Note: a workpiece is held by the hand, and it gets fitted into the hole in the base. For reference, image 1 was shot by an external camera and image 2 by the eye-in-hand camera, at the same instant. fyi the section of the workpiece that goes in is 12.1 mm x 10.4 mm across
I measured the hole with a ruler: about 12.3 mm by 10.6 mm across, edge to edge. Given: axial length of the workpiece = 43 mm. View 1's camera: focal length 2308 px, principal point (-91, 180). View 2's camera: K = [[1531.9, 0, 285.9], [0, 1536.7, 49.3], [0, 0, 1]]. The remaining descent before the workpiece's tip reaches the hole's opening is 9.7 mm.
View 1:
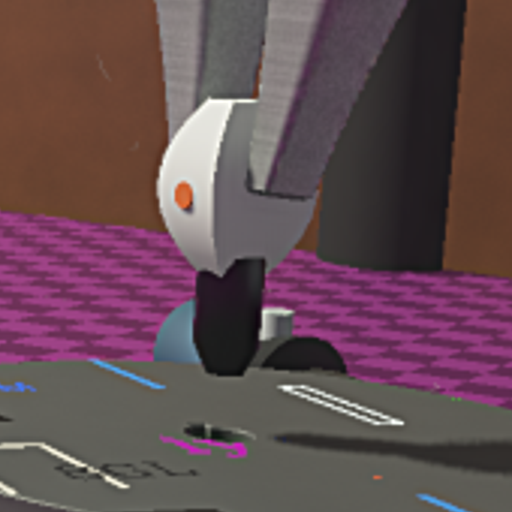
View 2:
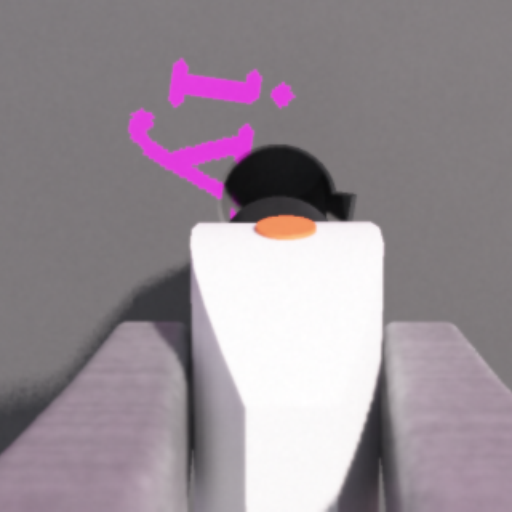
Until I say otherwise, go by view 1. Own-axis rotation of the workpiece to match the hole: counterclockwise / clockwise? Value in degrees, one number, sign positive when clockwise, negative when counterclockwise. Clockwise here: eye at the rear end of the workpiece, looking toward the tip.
9
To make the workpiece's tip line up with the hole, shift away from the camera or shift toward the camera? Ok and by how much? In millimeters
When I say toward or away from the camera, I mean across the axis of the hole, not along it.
0.0 mm
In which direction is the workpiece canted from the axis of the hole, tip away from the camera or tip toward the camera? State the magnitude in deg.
toward, 1°
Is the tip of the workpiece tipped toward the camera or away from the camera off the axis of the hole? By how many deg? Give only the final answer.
toward, 1°
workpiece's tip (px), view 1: (224, 373)
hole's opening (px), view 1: (219, 433)
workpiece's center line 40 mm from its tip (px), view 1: (242, 119)
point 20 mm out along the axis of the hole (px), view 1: (229, 308)
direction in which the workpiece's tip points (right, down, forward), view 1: [-0.06, 0.99, 0.09]
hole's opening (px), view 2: (277, 202)
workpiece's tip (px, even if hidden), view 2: (277, 236)
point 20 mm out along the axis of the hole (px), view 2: (278, 279)
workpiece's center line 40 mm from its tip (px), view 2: (290, 451)
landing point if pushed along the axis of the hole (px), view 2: (276, 202)
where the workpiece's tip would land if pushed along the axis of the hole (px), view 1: (219, 433)
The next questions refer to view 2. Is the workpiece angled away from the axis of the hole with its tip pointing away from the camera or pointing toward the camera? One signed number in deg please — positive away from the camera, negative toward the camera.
0
